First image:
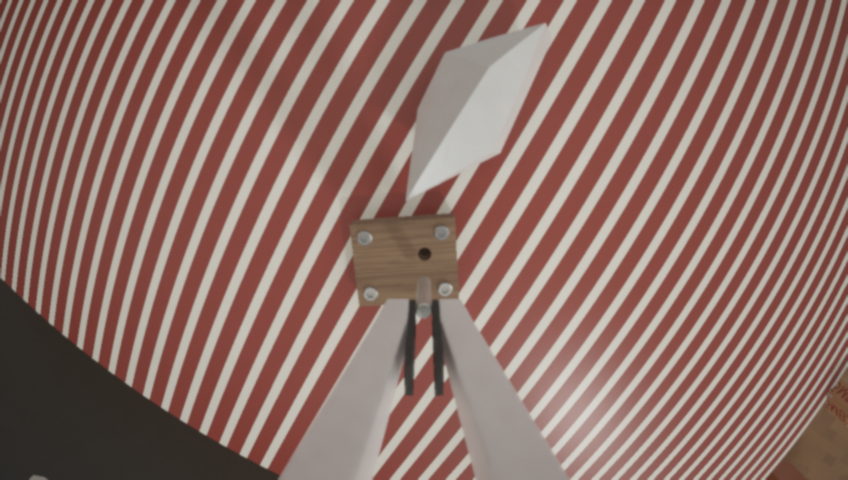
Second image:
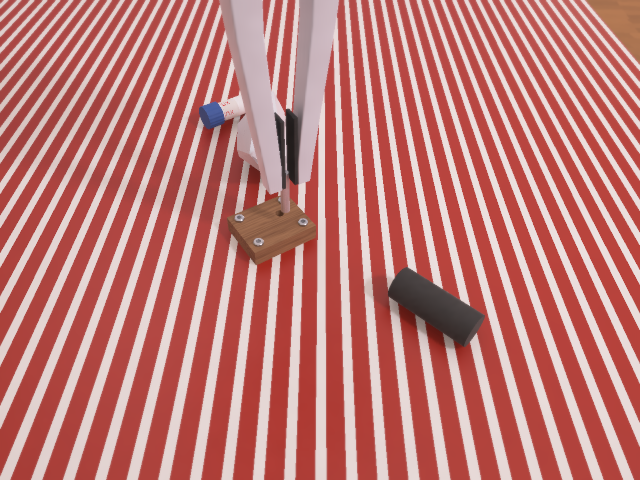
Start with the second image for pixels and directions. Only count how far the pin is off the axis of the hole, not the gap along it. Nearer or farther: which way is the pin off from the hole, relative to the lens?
Nearer
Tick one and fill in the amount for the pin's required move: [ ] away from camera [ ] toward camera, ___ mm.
Away from camera, 7.7 mm
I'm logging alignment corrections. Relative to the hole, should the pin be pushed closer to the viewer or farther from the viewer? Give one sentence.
It should be pushed farther from the viewer.
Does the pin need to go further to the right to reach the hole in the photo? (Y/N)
N
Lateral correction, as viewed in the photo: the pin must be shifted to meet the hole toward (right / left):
Left
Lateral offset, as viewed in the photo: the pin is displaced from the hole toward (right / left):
Right
